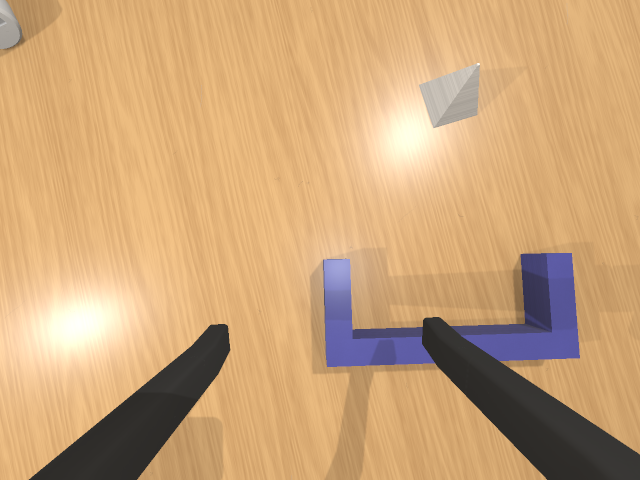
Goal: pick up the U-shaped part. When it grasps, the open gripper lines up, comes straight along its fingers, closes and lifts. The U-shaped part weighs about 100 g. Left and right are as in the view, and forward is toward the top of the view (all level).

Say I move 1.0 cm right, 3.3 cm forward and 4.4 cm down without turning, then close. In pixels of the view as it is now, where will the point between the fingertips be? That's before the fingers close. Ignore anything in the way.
(338, 268)

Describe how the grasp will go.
It's held firmly, and lifts cleanly.

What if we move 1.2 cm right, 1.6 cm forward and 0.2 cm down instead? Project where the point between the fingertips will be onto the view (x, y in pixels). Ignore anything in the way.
(347, 302)

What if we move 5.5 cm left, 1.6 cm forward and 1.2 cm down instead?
(227, 300)

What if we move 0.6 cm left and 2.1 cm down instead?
(314, 325)

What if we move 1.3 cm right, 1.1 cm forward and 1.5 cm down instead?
(347, 307)

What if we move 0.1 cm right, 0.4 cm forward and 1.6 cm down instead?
(327, 320)

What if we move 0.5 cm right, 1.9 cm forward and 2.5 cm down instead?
(332, 292)

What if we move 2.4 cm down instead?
(324, 324)
